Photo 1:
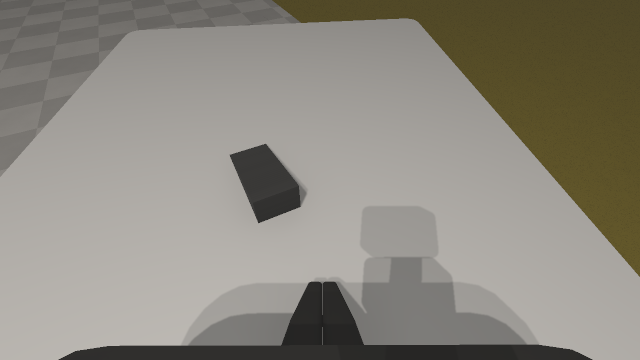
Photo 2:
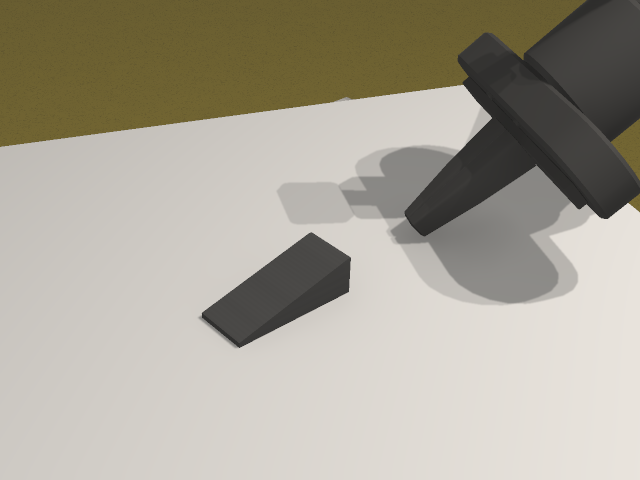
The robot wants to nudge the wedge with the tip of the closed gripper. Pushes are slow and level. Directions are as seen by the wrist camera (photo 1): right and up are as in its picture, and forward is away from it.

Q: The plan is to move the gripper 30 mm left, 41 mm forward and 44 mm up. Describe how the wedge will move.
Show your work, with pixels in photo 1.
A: The push goes from (322, 292) to (276, 202).
In photo 1, it goes mostly up.
The center of mass is at (265, 181).
The push's line passes through the center of mass.
Pushing up, through the center of mass, slides it with almost no turn.
Answer: It slides along with almost no turn.

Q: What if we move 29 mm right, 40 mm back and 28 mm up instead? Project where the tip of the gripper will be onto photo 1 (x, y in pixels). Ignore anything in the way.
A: (398, 259)
